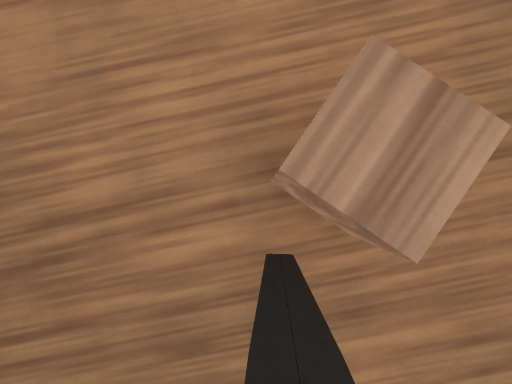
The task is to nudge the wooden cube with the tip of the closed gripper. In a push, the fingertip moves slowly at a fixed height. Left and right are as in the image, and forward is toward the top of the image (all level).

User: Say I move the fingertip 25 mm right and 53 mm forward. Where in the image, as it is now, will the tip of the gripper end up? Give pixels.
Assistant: (329, 150)

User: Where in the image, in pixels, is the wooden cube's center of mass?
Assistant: (357, 161)

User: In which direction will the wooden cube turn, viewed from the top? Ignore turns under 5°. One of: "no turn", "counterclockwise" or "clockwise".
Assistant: clockwise

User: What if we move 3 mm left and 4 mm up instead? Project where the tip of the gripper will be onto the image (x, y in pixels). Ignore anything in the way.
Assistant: (274, 259)

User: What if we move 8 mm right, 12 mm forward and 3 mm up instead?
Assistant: (296, 234)
